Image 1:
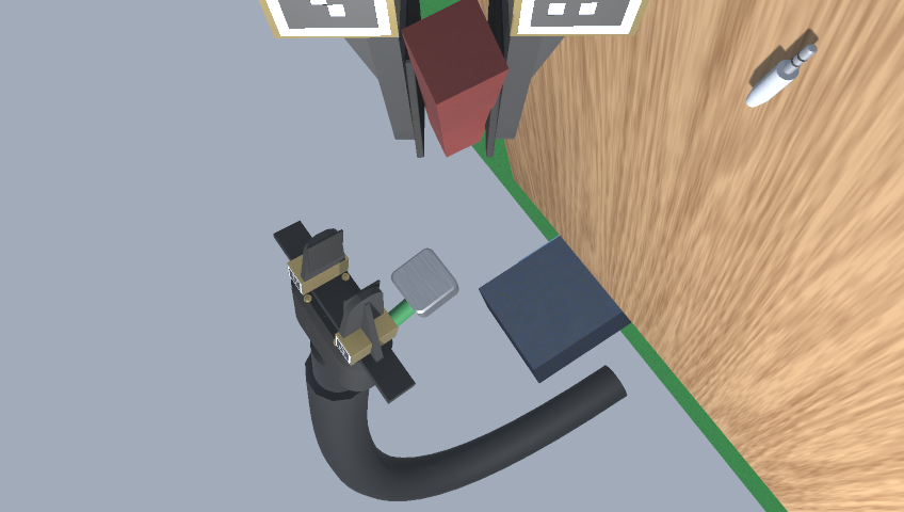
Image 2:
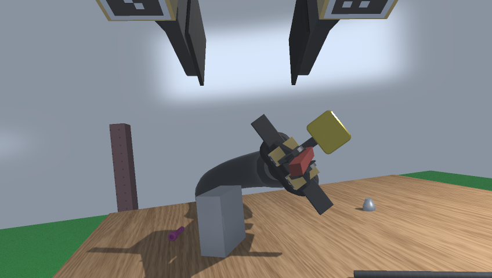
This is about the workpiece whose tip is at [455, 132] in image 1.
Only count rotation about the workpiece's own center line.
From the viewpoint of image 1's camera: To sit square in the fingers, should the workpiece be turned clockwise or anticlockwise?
clockwise
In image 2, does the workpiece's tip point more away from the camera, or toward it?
toward
